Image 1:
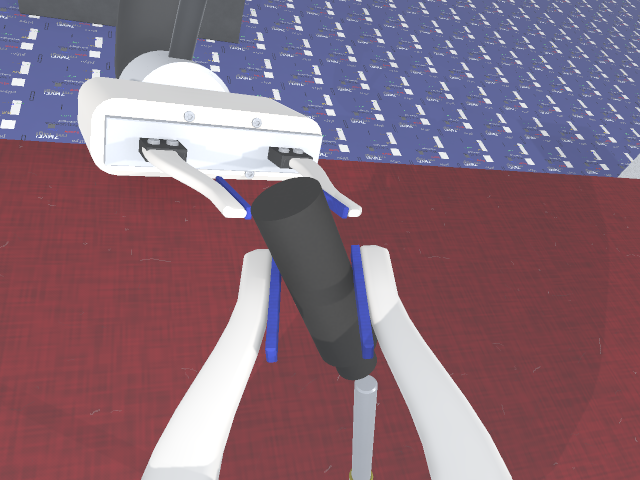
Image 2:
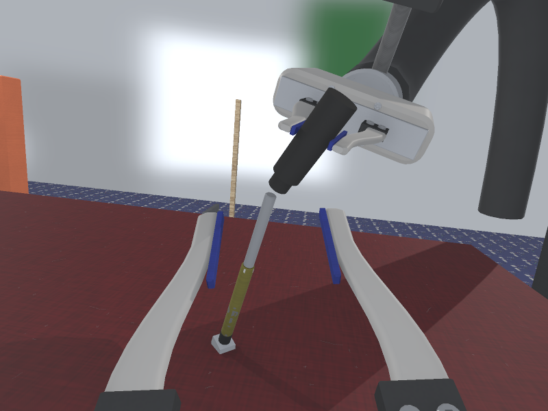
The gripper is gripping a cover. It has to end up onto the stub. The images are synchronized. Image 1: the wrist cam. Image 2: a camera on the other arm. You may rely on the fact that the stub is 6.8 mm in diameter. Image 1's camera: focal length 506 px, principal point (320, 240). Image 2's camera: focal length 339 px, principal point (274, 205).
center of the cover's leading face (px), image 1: (356, 363)
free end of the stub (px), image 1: (366, 382)
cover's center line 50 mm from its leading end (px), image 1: (298, 227)
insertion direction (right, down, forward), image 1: [0.02, 0.79, 0.61]
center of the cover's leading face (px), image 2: (277, 186)
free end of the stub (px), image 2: (271, 194)
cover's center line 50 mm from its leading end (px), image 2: (331, 113)
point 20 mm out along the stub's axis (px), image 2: (281, 163)
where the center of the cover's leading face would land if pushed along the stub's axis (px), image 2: (274, 197)
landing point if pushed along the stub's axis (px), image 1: (356, 378)
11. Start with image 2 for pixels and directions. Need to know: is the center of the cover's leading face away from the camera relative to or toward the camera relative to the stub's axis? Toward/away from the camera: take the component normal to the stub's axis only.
toward
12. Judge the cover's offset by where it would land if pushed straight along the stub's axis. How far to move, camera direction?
2.2 mm away from the camera.
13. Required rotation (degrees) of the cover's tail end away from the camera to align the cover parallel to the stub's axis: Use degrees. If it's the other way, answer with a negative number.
+6
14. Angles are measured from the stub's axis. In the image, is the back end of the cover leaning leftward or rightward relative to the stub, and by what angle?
Rightward, 16°
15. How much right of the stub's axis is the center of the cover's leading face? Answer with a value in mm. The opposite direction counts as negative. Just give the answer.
+2.2
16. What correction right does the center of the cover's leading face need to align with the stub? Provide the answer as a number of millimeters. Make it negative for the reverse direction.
-2.2
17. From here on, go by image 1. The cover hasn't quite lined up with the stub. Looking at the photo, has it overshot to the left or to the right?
It has overshot to the left.
